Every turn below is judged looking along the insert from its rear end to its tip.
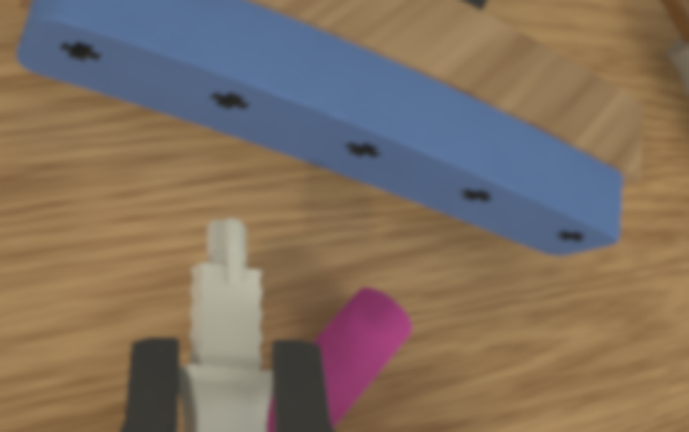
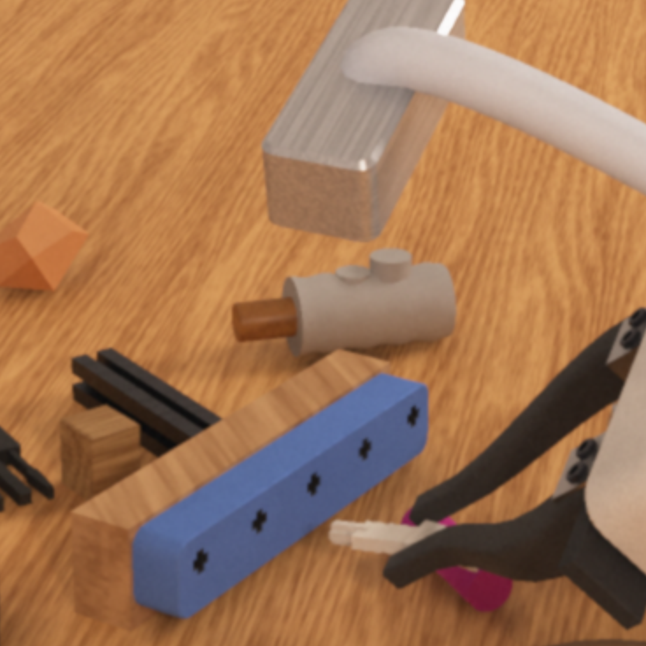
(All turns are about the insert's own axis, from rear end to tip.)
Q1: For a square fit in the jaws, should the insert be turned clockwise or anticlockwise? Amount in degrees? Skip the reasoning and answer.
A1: Anticlockwise, 23 deg
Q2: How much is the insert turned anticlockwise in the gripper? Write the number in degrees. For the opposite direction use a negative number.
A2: -23
